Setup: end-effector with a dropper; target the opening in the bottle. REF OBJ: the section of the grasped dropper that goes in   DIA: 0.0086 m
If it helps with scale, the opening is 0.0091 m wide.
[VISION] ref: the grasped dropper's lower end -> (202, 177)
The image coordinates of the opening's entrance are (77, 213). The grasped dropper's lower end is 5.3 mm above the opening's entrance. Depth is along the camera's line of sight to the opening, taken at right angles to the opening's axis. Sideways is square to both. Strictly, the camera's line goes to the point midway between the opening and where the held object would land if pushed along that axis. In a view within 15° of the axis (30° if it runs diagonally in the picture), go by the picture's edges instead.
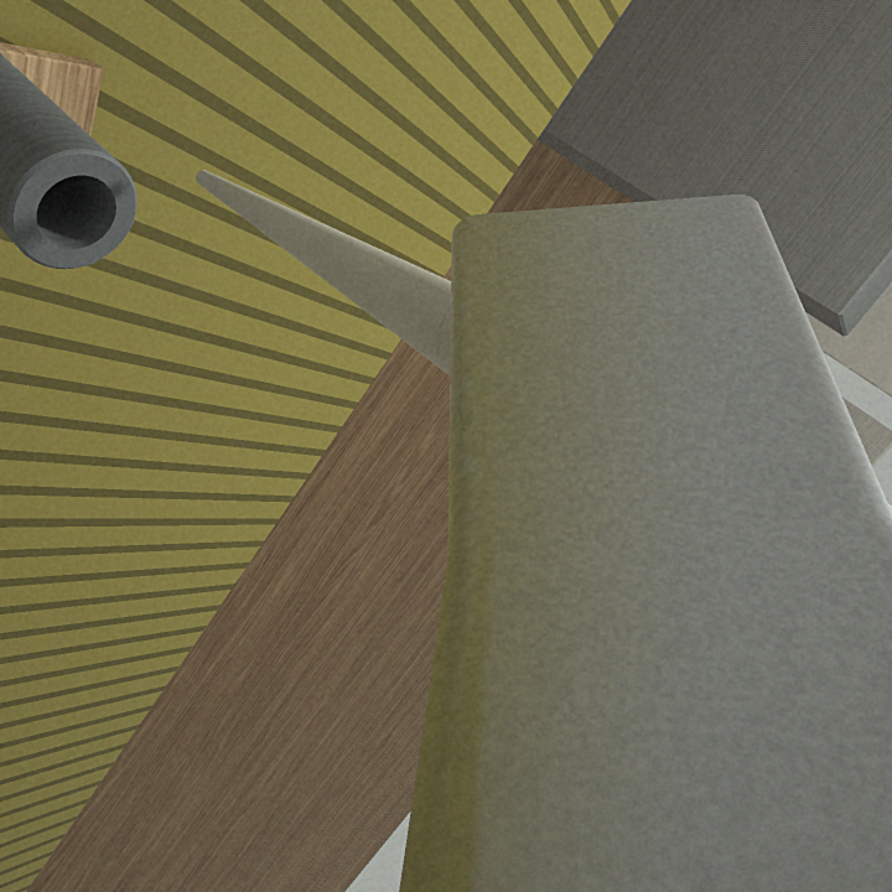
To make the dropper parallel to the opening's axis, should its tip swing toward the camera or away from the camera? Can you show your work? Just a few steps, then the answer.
If it were straight, the dropper would be seen about 42° from end-on
It's seen about 38° from end-on
Its tail end leans 42 - 38 = 4° toward the camera, so its tip points away from the camera
Final answer: Toward

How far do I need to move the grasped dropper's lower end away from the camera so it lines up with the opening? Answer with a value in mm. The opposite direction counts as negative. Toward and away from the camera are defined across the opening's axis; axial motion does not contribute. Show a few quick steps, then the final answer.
Tip at (202, 177), opening at (77, 213)
Gap along the axis ≈ 5.3 mm
Pushed straight in, it lands at (177, 155)
Its miss has a component of 31.2 px away from the camera
Scale that way ≈ 7.61 px/mm
Offset = 31.2 / 7.61 = 4.1 mm
Final answer: -4.1

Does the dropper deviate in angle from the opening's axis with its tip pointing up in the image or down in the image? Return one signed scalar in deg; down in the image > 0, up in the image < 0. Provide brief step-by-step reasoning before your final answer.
Tip at (202, 177)
30 mm back along its center line: (380, 284)
If it were straight, that would be at (369, 322)
The difference has a component of 33.1 px up in the image
At about 10.19 px/mm, that's 33.1 / 10.19 = 3.2 mm
Its tail end leans asin(3.2 / 30) = 6° that way, so its tip points down in the image
Final answer: 6

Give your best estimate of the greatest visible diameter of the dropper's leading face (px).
15 px

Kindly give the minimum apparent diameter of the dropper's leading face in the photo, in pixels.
13 px

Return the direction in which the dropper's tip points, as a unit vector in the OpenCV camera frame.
[-0.72, -0.50, 0.48]

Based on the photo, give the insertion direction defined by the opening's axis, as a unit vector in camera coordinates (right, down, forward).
[-0.68, -0.61, 0.41]

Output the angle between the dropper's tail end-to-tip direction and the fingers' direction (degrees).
46°
